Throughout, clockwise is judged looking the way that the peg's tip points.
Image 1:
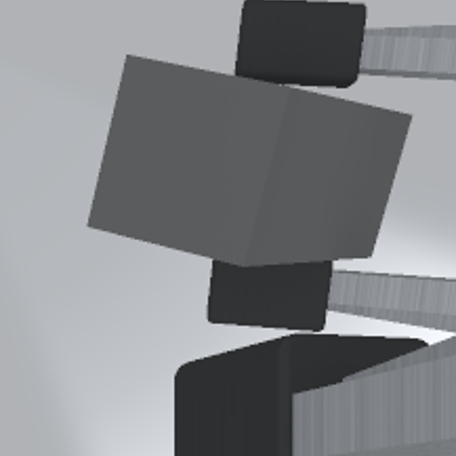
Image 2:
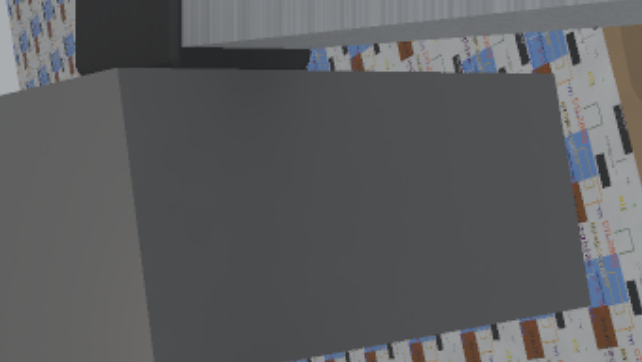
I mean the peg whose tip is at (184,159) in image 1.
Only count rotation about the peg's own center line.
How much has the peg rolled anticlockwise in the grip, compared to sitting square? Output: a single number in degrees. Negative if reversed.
9
